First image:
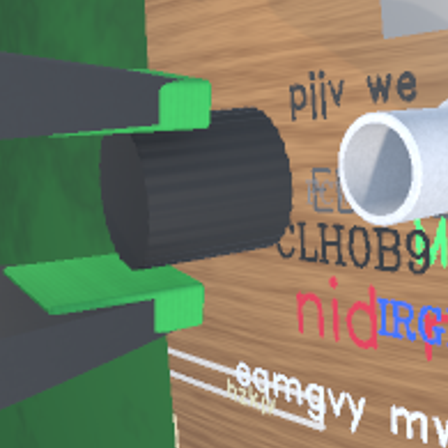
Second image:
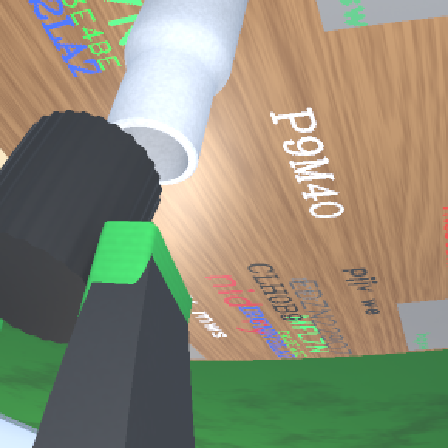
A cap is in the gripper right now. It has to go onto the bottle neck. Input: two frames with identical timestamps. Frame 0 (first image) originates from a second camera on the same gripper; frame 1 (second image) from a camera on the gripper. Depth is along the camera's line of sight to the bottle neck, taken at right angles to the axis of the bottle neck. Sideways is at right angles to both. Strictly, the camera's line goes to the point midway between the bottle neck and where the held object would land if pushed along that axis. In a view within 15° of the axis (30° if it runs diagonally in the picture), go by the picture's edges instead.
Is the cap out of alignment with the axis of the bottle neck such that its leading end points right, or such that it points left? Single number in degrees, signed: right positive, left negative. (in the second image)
9
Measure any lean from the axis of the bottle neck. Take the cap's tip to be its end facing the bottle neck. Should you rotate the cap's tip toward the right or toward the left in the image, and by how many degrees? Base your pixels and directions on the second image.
Toward the left, 9°
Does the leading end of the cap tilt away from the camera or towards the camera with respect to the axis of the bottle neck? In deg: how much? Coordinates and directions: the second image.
7 degrees away
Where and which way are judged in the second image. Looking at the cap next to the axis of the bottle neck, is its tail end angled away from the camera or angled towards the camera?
Towards
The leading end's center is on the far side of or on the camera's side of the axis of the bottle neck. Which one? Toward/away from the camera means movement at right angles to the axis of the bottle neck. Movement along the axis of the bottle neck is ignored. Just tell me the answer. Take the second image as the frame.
Camera's side
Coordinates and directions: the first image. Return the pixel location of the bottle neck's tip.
(376, 169)
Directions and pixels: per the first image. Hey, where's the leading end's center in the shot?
(257, 177)
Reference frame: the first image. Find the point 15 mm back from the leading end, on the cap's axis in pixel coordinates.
(166, 190)
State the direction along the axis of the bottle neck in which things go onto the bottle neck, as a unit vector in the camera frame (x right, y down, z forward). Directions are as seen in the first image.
[0.79, -0.01, 0.61]
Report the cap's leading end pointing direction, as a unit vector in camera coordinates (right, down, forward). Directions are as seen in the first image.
[0.89, -0.07, 0.45]
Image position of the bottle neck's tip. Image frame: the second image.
(148, 155)
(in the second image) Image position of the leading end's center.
(91, 172)
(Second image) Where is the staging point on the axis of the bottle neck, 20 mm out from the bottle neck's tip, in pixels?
(120, 256)
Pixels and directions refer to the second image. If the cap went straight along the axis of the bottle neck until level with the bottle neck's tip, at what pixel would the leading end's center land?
(115, 104)
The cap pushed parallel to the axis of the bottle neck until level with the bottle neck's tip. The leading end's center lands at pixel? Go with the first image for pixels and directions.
(321, 169)
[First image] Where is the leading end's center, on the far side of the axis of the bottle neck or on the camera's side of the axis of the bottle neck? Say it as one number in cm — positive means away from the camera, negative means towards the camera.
1.23
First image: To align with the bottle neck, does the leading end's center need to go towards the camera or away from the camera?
Towards
